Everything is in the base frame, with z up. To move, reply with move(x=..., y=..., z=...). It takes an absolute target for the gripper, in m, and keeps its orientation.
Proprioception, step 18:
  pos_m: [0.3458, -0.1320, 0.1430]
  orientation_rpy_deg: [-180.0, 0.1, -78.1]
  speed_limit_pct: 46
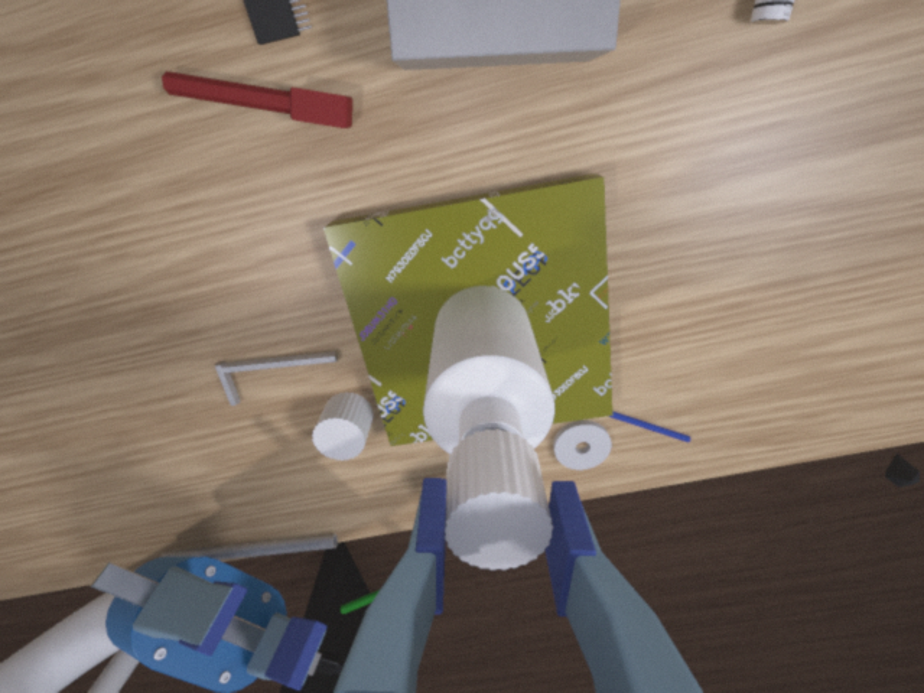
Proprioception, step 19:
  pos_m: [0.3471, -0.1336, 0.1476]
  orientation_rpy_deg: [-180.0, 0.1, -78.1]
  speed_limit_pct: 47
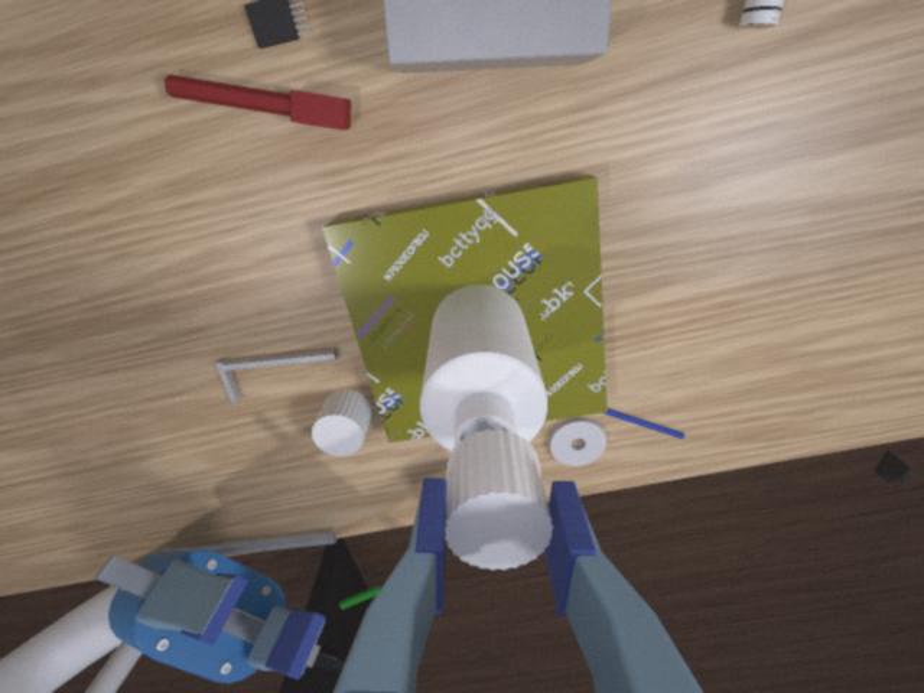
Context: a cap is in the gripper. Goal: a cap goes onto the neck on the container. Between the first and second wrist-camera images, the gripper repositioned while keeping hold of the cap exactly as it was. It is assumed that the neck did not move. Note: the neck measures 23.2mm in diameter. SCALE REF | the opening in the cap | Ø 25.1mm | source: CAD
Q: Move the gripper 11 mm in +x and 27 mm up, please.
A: move(x=0.3581, y=-0.1336, z=0.1746)
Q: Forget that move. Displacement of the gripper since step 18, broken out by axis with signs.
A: [0.0013, -0.0016, 0.0046]
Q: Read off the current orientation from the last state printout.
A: [-180.0, 0.1, -78.1]
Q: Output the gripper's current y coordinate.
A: -0.1336
